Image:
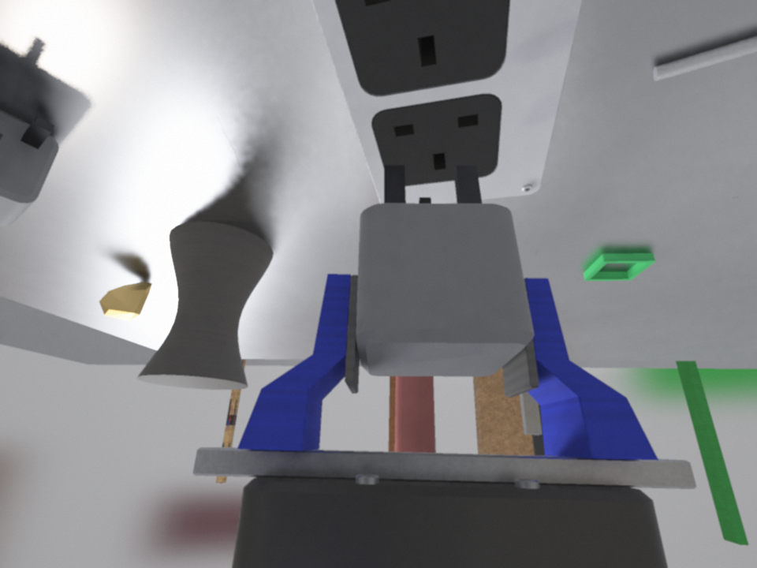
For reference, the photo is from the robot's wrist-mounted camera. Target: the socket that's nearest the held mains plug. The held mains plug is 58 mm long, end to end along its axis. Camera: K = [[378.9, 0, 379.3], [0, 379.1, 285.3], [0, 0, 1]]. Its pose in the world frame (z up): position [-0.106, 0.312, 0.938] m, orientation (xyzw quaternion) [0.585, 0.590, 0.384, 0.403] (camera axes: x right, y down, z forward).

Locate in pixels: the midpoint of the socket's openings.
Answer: [437, 146]
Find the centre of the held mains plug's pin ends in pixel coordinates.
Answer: [426, 189]
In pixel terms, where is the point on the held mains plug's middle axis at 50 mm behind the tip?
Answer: [435, 332]
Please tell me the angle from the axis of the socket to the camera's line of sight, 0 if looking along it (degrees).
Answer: 44 degrees
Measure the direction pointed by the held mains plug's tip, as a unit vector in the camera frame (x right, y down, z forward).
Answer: [0.00, -0.90, 0.44]
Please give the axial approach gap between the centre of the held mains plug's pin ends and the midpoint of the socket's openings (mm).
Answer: 23 mm
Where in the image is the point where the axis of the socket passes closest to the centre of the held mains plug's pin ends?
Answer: [439, 196]
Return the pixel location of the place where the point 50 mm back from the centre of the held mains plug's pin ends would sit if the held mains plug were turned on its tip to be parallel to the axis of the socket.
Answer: [428, 332]
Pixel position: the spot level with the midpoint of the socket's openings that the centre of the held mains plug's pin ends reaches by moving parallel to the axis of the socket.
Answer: [425, 139]
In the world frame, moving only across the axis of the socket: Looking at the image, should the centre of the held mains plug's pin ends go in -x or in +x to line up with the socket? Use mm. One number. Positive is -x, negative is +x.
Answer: -3
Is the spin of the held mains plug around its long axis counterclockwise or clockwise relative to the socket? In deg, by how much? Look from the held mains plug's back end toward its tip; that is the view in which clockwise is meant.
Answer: clockwise, 12 degrees
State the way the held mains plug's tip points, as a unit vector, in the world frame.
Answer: [0.07, -0.03, -1.00]
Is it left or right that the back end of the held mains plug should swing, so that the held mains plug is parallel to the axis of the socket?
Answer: left
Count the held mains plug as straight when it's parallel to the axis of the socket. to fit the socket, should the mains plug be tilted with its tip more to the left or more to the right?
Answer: right
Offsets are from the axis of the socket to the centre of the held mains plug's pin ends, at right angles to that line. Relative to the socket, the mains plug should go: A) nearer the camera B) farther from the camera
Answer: B
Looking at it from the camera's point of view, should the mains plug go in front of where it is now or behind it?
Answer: behind
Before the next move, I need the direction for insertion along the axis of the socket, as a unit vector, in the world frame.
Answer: [0.07, 0.01, -1.00]
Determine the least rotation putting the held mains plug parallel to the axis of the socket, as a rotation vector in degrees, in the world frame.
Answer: [2, 0, 0]
